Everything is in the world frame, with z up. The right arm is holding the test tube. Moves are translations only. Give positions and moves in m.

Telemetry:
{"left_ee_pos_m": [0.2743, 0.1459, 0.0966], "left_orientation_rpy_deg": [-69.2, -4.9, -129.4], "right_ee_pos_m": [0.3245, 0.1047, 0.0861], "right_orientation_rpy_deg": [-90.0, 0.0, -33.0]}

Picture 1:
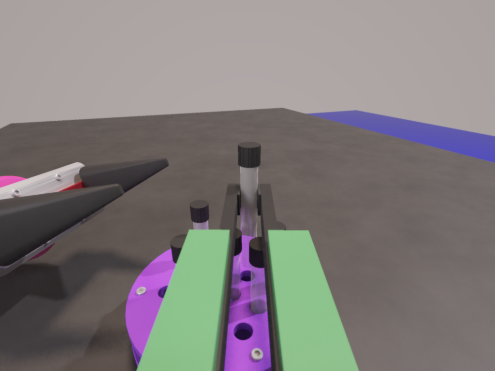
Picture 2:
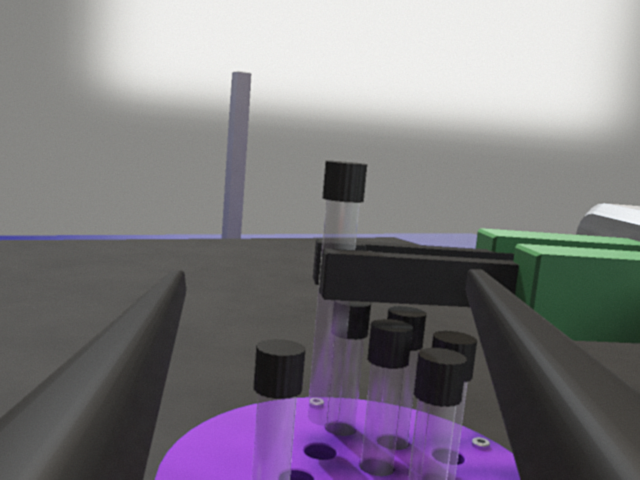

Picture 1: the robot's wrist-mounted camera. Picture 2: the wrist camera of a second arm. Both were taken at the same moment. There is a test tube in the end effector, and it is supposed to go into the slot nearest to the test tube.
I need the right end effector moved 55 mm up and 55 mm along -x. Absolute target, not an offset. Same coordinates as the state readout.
[0.2695, 0.1047, 0.1411]
